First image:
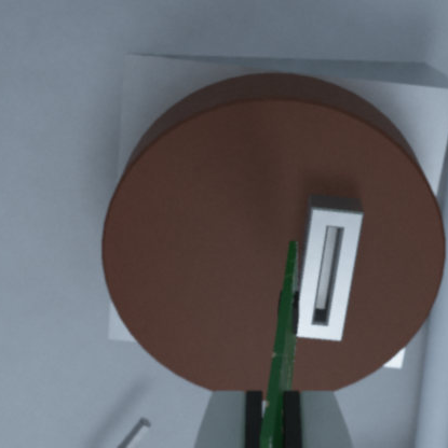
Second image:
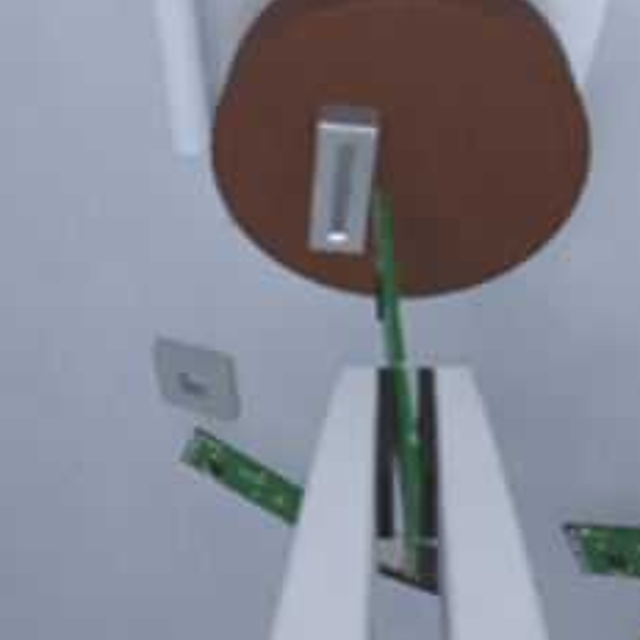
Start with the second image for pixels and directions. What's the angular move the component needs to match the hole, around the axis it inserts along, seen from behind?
7 degrees clockwise
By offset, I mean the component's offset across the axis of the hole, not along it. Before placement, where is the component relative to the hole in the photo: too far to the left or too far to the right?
It's too far to the right.
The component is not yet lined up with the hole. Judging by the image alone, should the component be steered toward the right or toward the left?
Toward the left
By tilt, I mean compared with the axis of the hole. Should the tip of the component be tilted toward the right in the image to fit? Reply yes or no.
yes
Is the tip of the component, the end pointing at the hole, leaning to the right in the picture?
No
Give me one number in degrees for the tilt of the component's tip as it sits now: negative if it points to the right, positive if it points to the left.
+6°
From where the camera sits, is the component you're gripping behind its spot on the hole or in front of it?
Behind
